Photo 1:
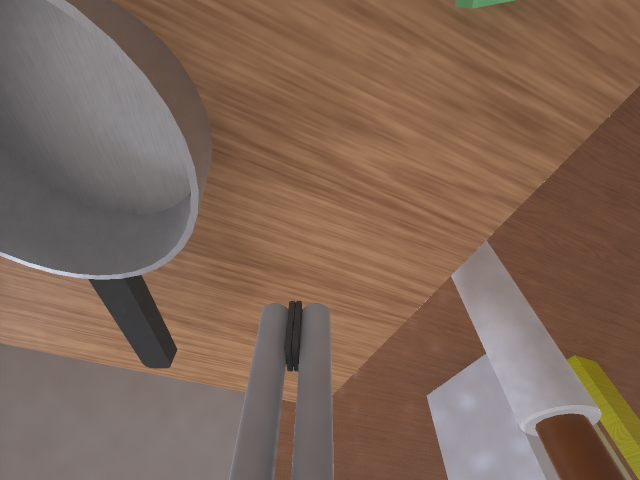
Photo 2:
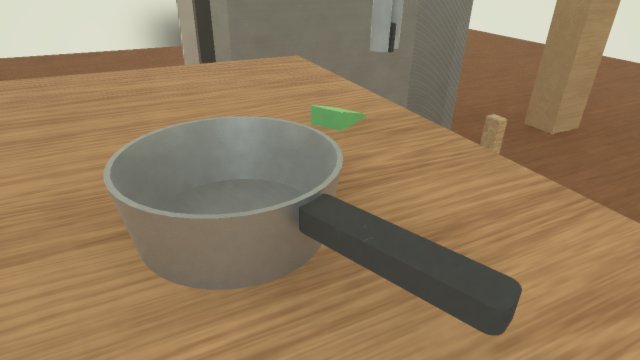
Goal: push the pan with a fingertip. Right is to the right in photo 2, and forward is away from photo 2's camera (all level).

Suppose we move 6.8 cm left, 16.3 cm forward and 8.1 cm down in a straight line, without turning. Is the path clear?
Yes
